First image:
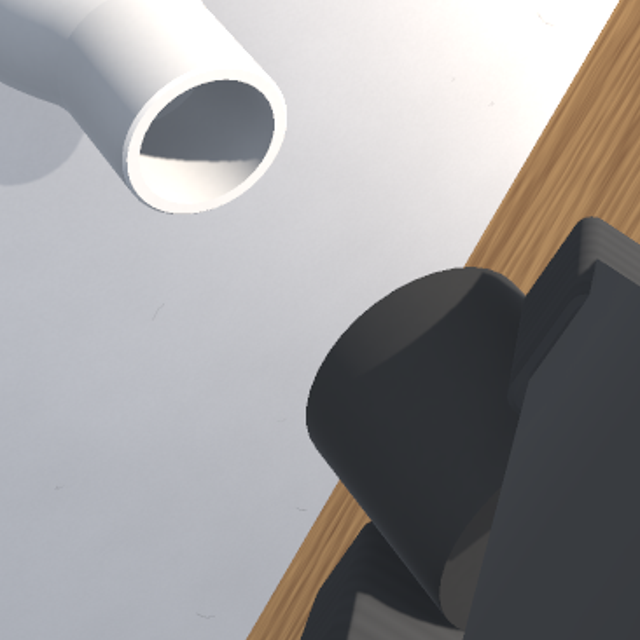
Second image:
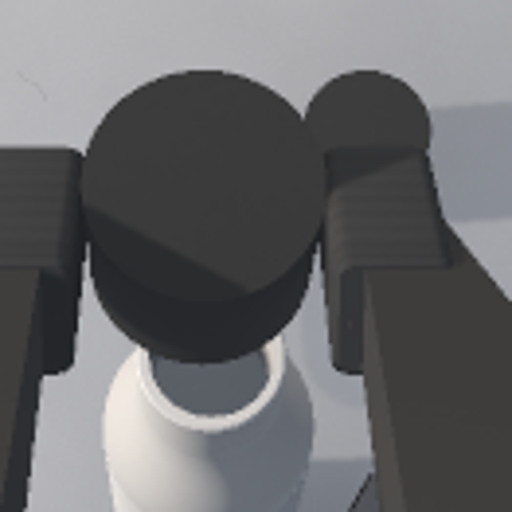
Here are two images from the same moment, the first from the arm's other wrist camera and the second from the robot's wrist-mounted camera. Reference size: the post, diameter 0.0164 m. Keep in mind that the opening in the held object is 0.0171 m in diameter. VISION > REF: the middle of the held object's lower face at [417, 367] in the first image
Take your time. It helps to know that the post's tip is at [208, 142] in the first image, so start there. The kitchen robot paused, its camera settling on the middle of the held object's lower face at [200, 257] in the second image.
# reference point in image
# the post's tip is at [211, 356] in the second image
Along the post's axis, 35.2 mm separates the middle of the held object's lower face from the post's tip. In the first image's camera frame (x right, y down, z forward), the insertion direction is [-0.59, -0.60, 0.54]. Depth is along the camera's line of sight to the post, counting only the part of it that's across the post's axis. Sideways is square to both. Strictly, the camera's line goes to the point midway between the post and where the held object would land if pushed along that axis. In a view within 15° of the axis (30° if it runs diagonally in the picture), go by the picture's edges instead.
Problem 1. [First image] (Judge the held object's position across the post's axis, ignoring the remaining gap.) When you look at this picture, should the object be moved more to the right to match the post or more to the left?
left
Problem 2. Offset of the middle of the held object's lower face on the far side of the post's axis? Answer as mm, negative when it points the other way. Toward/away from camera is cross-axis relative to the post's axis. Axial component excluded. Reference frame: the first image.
-0.6
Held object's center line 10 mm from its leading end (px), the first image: [485, 447]
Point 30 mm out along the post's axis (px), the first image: [376, 341]
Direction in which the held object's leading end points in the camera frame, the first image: [-0.59, -0.61, 0.53]
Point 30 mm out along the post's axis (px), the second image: [214, 273]
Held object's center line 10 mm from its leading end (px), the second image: [202, 221]
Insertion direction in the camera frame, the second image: [-0.01, 0.34, 0.94]
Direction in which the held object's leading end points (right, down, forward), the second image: [-0.01, 0.35, 0.94]
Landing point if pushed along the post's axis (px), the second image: [199, 357]
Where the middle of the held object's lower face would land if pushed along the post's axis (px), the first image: [214, 131]
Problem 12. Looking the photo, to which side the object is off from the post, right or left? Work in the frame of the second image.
Left
